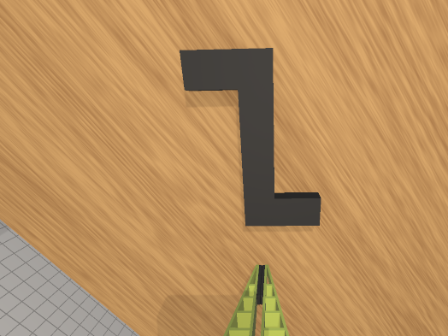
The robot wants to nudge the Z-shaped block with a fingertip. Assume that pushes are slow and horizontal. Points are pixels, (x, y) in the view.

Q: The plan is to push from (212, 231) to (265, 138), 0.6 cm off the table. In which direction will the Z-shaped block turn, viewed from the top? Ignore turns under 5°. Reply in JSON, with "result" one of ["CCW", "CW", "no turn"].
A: {"result": "CCW"}
